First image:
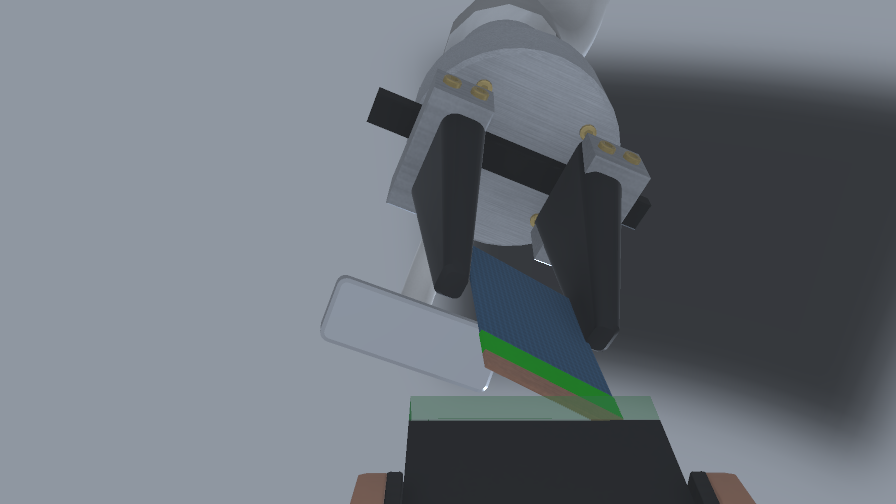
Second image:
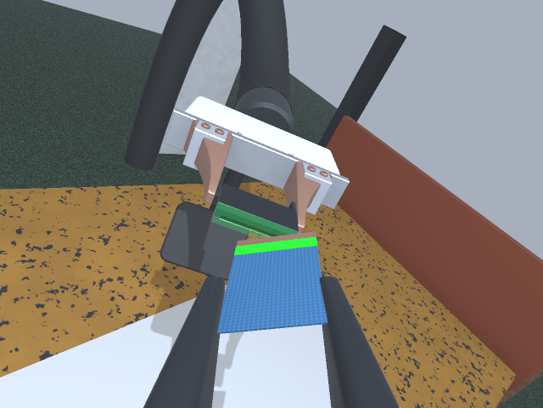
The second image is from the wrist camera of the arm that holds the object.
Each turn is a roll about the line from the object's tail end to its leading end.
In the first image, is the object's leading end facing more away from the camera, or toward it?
toward
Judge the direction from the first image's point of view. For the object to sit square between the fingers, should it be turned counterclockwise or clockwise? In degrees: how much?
counterclockwise, 9 degrees
